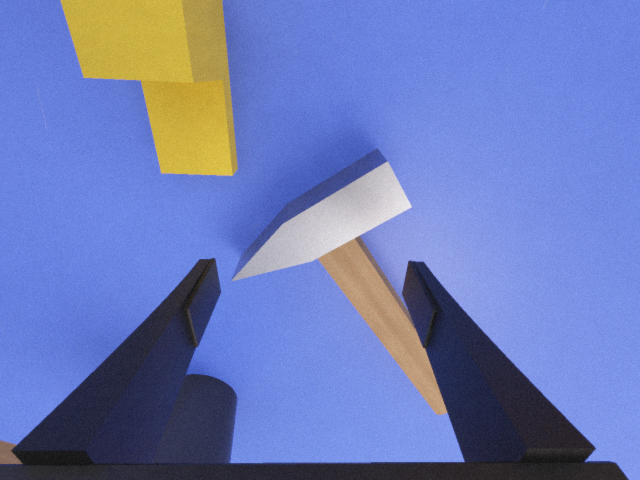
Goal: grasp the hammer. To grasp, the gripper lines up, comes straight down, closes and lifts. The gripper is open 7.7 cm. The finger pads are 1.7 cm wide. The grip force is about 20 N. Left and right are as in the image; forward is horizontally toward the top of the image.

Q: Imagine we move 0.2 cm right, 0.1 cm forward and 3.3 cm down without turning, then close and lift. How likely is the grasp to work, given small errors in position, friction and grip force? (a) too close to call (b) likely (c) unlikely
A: a
